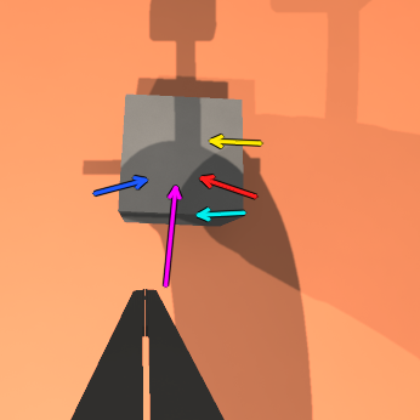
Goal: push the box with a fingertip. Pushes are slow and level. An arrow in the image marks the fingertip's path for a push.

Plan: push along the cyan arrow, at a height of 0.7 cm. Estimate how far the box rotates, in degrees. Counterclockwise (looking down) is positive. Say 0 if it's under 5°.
-21
